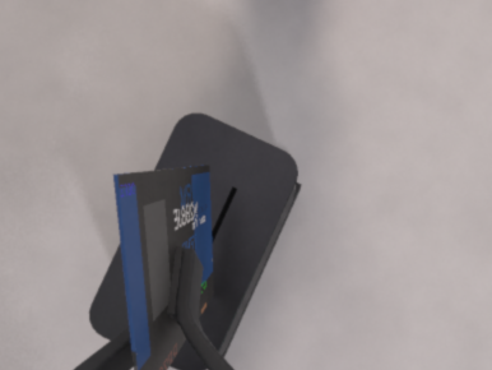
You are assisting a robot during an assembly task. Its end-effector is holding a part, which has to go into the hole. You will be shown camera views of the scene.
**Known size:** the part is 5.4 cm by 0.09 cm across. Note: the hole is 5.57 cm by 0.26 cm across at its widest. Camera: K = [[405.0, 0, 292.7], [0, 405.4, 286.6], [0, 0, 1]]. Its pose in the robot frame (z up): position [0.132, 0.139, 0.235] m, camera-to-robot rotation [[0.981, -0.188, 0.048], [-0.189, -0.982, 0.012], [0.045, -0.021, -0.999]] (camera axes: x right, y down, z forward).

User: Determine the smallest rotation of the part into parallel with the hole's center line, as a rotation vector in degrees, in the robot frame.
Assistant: [-18, 7, 0]

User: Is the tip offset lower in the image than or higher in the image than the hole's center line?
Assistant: higher

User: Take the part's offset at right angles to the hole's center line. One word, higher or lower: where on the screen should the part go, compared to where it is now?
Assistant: lower

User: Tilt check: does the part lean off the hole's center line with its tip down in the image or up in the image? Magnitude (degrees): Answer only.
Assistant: up, 19 degrees

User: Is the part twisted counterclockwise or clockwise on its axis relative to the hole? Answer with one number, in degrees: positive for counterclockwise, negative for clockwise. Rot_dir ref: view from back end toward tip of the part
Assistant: +23

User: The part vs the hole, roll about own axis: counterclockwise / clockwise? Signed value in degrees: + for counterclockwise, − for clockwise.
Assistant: +23

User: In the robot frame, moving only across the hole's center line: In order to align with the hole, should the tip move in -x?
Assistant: yes

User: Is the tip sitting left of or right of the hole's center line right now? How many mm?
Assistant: right, 2.4 mm

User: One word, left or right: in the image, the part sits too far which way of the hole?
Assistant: right

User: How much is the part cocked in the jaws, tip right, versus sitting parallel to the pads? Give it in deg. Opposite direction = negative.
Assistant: 0

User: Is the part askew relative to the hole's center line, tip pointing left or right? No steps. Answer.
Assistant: right

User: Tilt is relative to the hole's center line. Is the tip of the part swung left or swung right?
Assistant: It's swung right.

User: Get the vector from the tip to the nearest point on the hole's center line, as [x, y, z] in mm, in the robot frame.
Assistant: [-3.0, -3.2, 0.0]
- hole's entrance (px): [209, 244]
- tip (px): [210, 232]
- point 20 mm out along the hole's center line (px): [200, 237]
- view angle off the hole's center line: 12 degrees
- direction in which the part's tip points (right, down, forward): [0.01, -0.31, 0.95]
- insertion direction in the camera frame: [-0.04, 0.02, 1.00]

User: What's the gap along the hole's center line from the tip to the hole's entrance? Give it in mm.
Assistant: Unclear when looking along the axis: roughly 0 to 18 mm. A side view would help.
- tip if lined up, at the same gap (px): [205, 241]
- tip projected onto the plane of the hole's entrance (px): [214, 236]
